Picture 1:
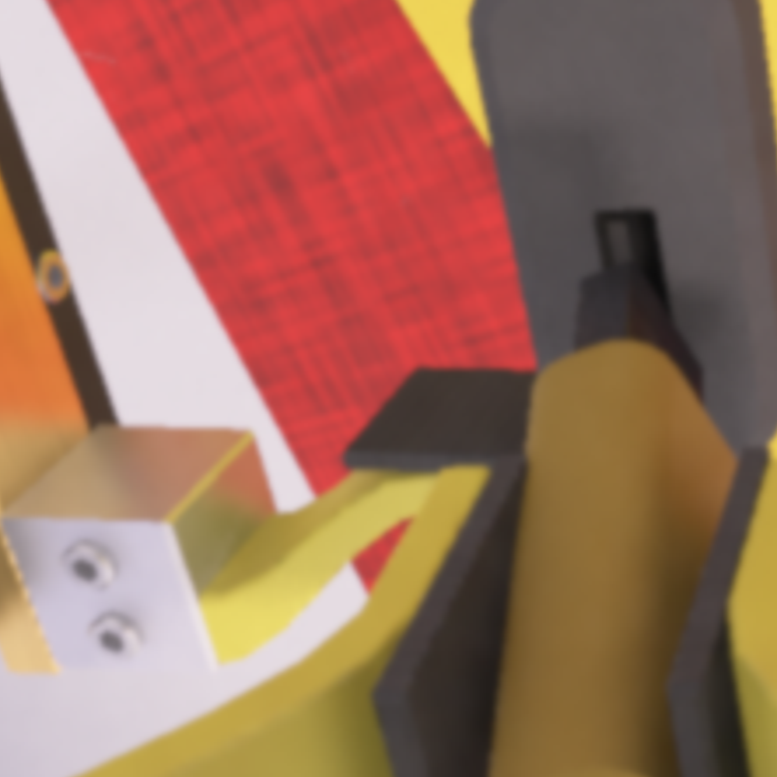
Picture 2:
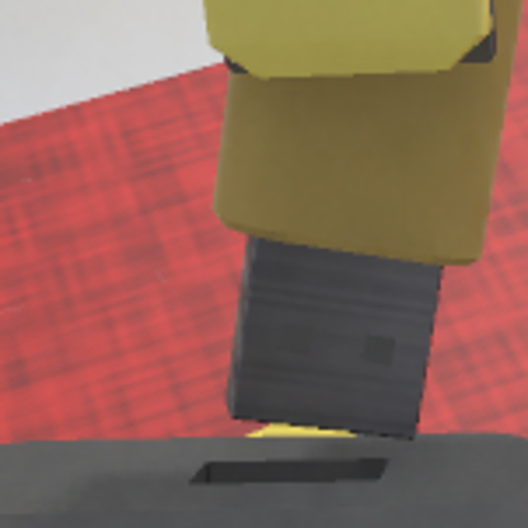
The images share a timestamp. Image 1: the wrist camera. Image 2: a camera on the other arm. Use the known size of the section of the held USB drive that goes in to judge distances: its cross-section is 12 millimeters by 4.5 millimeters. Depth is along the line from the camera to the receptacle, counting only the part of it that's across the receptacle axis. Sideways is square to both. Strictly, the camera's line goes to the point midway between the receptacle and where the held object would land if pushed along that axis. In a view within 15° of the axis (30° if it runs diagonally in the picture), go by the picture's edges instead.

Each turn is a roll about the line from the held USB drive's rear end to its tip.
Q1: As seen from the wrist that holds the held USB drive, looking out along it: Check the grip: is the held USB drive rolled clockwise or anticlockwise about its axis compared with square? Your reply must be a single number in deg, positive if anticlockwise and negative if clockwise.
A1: 17
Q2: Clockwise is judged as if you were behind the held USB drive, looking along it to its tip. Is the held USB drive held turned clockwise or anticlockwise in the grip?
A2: Anticlockwise
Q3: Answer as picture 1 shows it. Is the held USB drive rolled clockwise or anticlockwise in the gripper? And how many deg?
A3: Anticlockwise, 17°
